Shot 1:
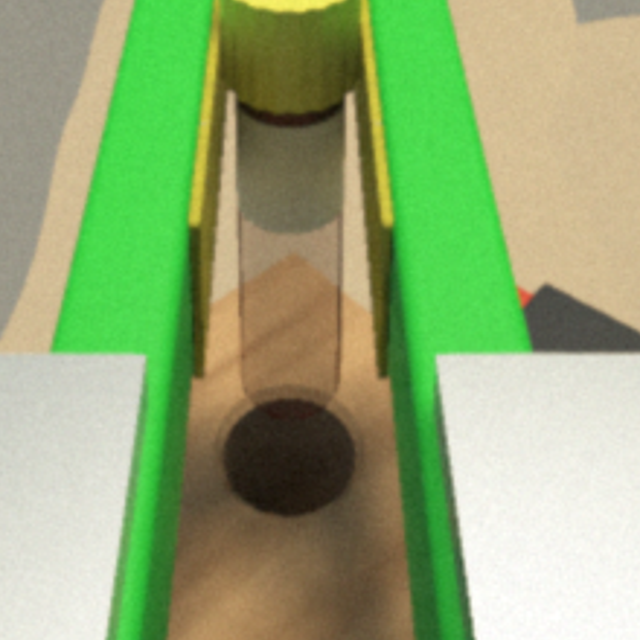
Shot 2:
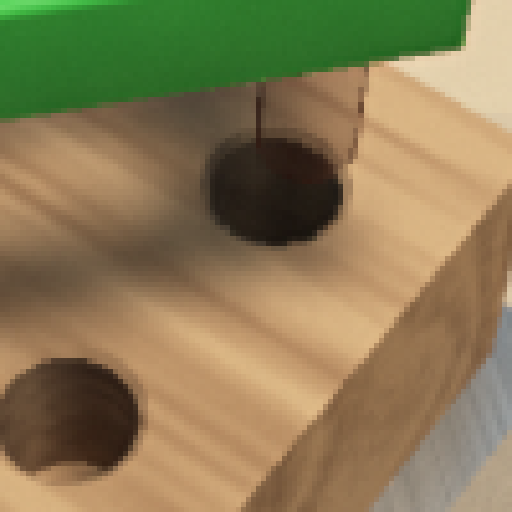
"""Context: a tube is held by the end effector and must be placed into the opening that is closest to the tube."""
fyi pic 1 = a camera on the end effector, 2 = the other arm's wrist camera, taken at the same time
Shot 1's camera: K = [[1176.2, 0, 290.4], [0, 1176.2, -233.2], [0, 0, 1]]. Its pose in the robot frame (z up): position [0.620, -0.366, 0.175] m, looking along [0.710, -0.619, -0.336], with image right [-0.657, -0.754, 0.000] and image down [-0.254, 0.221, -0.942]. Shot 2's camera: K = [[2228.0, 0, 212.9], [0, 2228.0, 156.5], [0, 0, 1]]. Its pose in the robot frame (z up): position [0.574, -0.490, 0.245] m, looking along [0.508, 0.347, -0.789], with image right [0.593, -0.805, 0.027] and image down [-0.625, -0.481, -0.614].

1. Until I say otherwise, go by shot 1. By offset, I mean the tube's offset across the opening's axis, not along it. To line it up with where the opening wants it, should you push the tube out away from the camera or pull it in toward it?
Pull in
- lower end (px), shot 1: [290, 381]
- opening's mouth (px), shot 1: [289, 447]
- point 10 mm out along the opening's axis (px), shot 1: [289, 367]
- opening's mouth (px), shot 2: [276, 185]
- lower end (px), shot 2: [305, 146]
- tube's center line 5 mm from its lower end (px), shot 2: [309, 112]
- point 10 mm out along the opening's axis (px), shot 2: [282, 119]
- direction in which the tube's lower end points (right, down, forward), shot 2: [-0.03, 0.61, 0.79]
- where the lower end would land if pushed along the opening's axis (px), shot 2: [302, 182]
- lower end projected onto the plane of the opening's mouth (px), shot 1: [290, 424]

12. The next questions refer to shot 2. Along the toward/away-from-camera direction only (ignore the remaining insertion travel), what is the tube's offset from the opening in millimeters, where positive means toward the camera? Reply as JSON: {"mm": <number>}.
{"mm": -0.6}
